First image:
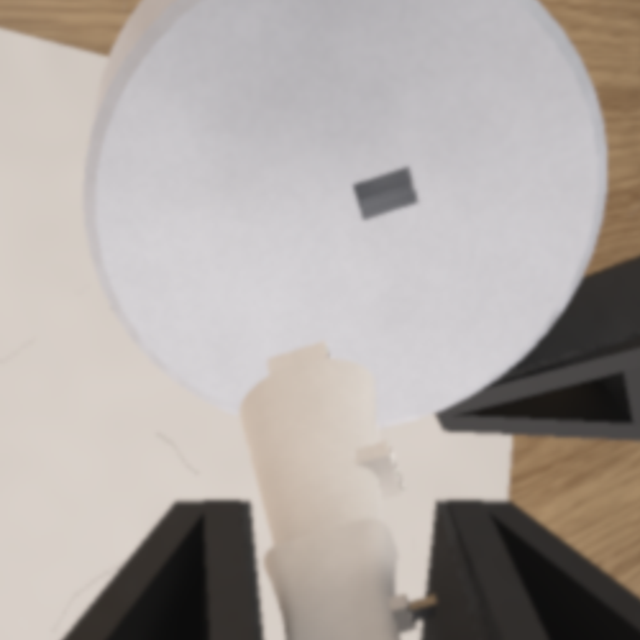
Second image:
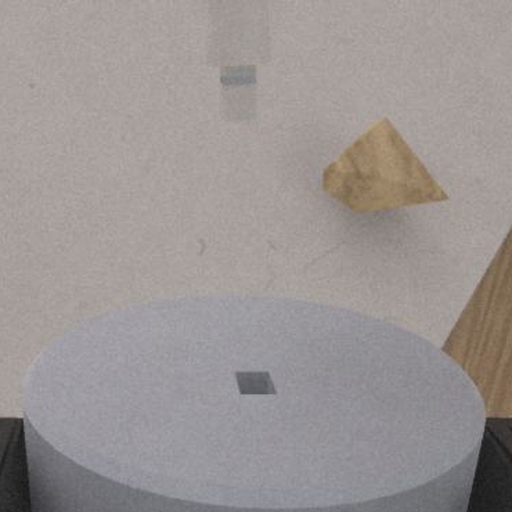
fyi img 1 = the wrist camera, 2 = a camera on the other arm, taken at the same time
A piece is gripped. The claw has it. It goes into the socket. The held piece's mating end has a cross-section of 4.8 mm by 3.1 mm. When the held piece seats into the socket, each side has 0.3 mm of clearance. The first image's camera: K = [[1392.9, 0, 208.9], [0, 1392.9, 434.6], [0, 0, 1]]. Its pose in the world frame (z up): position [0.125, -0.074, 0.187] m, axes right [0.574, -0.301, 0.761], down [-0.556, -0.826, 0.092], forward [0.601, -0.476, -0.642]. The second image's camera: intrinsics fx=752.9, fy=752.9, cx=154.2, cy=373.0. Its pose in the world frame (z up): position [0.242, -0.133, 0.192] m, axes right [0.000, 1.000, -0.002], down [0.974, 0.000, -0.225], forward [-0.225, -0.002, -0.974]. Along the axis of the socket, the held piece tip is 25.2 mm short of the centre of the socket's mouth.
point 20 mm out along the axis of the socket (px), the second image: (267, 190)
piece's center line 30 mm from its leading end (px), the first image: (339, 615)
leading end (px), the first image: (301, 364)
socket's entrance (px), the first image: (385, 193)
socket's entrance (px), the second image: (255, 382)
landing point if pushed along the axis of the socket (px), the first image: (279, 245)
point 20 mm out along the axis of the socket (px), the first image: (419, 278)

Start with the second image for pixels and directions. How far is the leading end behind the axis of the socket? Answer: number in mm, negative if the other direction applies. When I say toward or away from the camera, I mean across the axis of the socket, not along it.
10
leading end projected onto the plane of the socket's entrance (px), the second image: (228, 342)

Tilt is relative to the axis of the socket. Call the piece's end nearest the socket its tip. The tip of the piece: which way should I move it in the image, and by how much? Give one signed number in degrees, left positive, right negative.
4°

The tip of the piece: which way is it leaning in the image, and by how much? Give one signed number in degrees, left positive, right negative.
-4°
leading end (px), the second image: (238, 118)
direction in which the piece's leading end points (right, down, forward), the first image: [-0.02, -0.55, 0.84]
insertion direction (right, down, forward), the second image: [0.00, 0.90, 0.43]
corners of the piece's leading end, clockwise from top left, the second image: (221, 117), (249, 115), (257, 119), (226, 121)
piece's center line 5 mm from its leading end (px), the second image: (237, 66)
